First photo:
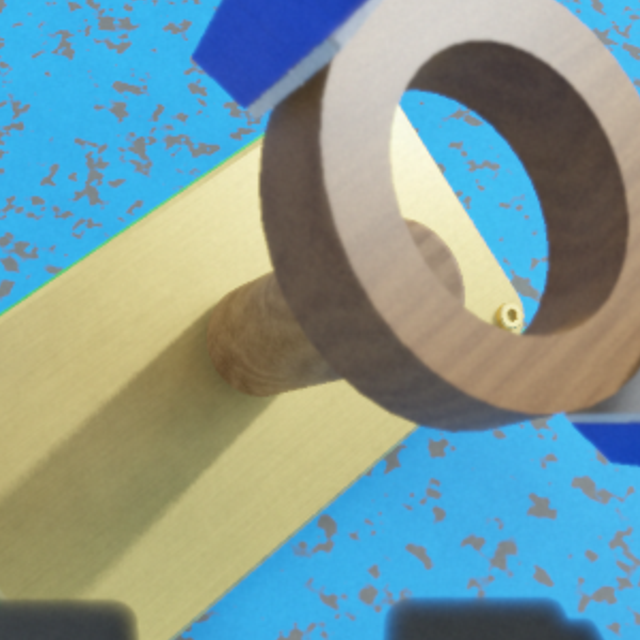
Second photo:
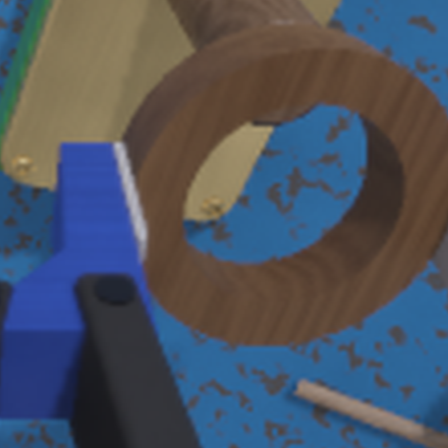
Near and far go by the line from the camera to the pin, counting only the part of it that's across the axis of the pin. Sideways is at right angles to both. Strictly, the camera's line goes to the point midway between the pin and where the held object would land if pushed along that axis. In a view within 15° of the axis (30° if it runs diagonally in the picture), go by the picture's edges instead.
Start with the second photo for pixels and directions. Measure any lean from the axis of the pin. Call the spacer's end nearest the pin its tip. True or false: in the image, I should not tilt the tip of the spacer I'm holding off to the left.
True
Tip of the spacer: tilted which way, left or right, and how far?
6° to the left
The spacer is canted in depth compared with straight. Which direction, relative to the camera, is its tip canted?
Away from the camera
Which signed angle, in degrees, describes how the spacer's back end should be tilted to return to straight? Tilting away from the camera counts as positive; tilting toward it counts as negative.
+6°
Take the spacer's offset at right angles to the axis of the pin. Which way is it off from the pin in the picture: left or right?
Left
